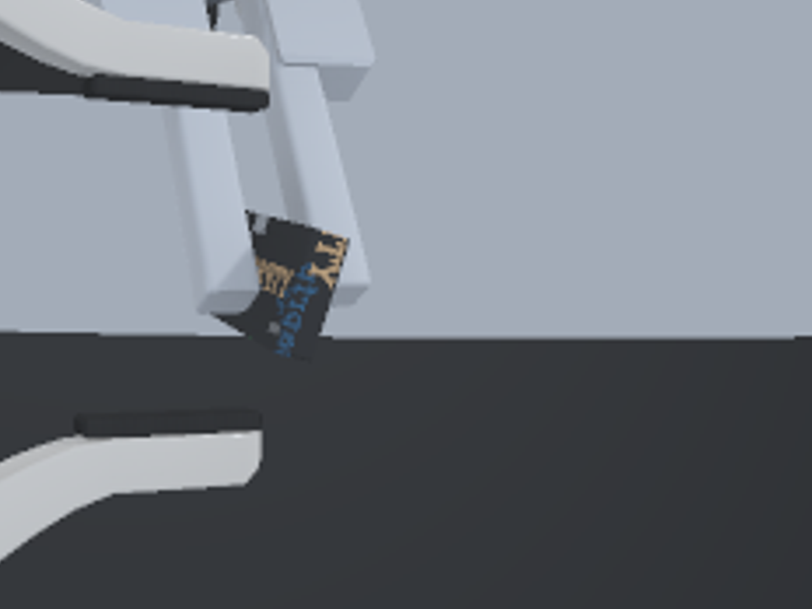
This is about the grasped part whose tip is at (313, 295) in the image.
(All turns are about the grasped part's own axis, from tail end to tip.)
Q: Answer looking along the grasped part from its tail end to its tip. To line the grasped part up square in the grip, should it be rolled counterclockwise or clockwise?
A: Clockwise
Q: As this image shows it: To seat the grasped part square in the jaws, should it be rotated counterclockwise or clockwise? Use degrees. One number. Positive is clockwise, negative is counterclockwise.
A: -18
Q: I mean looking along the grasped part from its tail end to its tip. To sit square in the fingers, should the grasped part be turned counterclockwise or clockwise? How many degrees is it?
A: 18° clockwise
